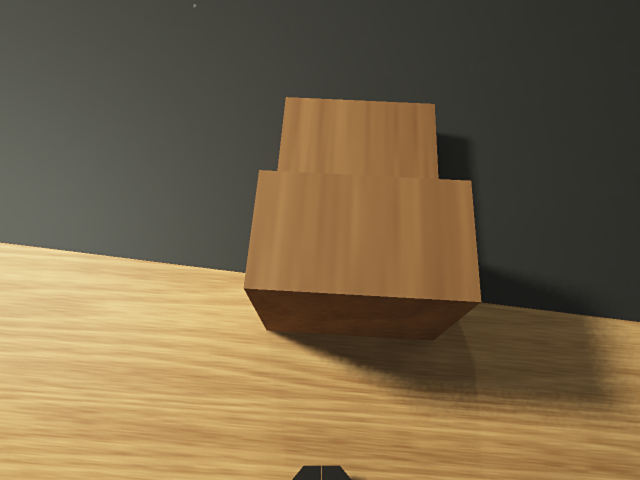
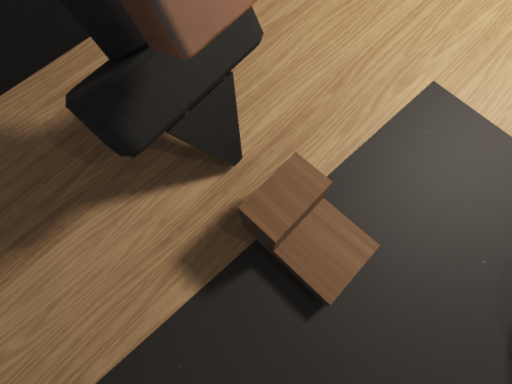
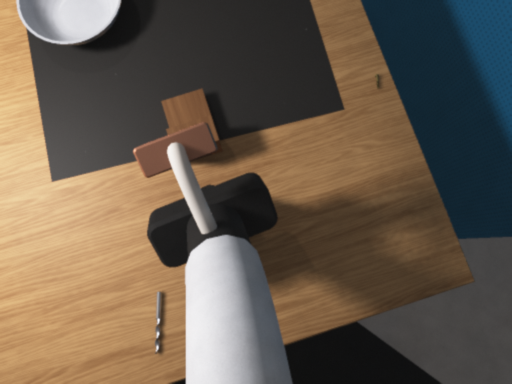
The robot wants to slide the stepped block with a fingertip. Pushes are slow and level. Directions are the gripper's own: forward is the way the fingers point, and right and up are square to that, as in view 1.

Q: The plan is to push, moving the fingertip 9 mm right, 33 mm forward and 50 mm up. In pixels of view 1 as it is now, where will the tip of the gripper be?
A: (349, 271)

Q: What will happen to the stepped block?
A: It slides along with almost no turn.
